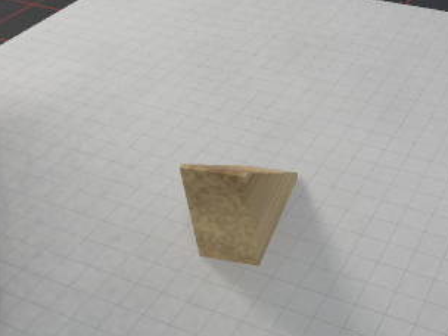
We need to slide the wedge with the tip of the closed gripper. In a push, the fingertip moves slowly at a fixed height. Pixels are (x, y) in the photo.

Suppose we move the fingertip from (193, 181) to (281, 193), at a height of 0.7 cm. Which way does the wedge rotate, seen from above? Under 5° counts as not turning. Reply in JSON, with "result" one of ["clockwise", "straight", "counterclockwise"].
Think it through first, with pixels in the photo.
In the photo, it goes mostly right.
The center of mass is at (241, 199). Projected to the push's height, it's at (243, 215).
The push's line passes above the center of mass.
Pushing right, above the center of mass, turns it clockwise.
Answer: {"result": "clockwise"}
